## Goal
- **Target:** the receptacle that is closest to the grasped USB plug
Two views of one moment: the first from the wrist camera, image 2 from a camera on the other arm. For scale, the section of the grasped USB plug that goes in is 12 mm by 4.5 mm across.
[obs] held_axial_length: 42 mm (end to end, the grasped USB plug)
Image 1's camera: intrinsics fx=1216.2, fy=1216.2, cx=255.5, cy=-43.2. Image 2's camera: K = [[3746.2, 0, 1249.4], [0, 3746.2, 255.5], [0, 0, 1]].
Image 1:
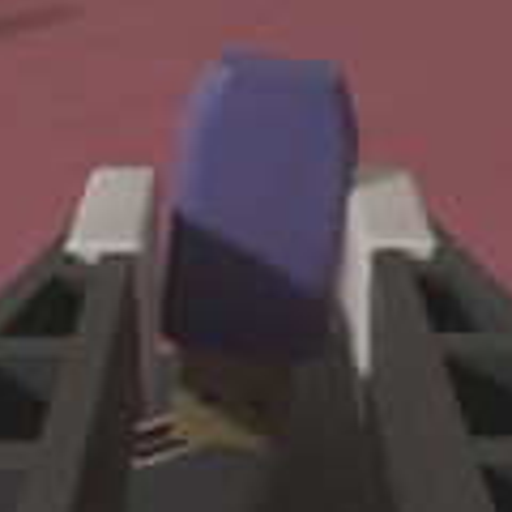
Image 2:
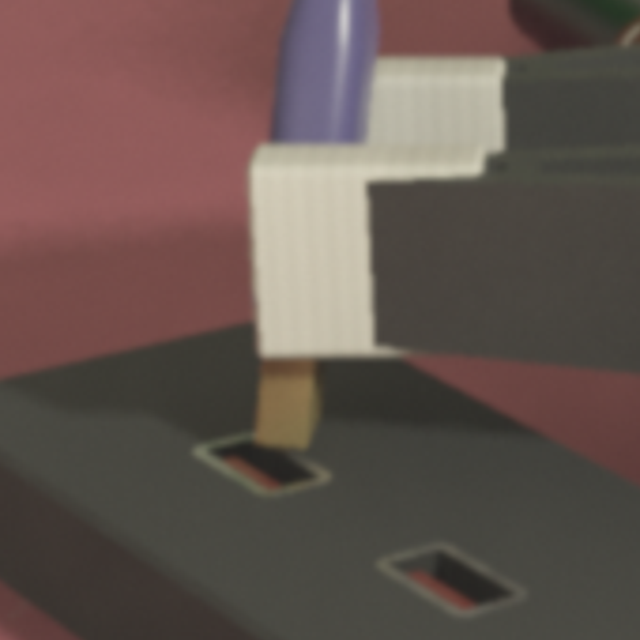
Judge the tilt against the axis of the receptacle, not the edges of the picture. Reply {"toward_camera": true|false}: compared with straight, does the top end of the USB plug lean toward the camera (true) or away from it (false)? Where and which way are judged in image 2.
{"toward_camera": false}

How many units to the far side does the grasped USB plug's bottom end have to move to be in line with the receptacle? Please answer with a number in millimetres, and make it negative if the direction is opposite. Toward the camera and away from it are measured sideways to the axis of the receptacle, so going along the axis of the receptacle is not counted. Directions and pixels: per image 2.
-5.0

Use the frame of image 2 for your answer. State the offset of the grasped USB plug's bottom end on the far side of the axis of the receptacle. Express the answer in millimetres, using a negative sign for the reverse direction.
+5.0

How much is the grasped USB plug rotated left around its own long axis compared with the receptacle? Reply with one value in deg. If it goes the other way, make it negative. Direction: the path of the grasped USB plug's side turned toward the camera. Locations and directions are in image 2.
+35

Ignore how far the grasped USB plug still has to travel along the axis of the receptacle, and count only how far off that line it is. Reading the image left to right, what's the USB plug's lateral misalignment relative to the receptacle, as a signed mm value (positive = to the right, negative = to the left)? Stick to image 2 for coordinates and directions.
+2.4 mm

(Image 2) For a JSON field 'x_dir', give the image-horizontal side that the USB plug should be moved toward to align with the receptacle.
left

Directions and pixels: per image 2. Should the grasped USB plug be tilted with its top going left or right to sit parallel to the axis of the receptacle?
Left

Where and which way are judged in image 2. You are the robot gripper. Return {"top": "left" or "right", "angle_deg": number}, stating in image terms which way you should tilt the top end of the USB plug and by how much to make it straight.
{"top": "left", "angle_deg": 9}
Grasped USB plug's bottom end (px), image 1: (227, 432)
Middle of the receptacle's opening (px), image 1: (178, 432)
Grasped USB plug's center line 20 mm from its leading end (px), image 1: (251, 268)
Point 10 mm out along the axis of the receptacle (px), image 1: (178, 345)
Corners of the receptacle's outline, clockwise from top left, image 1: (115, 439), (214, 405), (240, 425), (138, 462)
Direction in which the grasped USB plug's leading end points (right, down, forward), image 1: [-0.12, 0.95, 0.30]
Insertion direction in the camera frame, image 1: [-0.01, 0.99, 0.16]
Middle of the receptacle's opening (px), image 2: (261, 464)
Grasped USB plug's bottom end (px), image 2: (287, 430)
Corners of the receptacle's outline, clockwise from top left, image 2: (202, 450), (254, 437), (322, 478), (269, 492)
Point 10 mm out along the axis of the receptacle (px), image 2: (254, 358)
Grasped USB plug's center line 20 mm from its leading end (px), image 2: (311, 213)
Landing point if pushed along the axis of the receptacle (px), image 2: (288, 441)
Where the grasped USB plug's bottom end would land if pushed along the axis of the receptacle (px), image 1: (227, 441)

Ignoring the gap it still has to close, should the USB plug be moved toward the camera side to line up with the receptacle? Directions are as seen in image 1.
No

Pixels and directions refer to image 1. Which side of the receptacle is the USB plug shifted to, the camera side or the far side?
The camera side, 1.9 mm.
